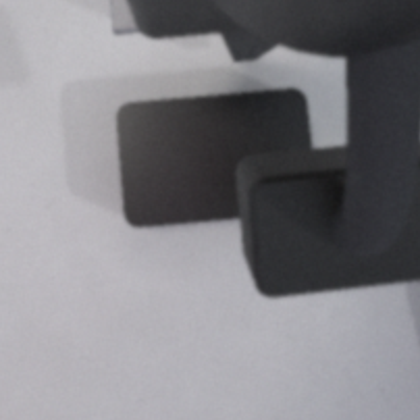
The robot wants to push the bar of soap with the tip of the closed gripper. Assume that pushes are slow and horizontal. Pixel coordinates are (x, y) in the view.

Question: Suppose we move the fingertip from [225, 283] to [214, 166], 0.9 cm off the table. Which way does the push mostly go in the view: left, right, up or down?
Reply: up

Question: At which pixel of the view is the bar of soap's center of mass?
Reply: [215, 157]

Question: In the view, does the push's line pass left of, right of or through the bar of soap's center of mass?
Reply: Through it

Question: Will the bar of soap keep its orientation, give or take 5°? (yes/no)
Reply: yes
